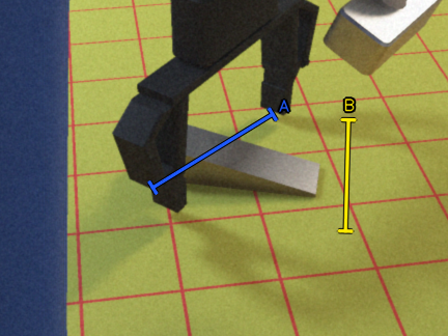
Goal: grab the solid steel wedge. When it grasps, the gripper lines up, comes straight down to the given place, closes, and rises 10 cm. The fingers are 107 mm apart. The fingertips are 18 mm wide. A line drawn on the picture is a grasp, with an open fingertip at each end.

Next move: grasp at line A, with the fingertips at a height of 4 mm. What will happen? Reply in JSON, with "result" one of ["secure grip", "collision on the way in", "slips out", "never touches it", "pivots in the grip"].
{"result": "secure grip"}
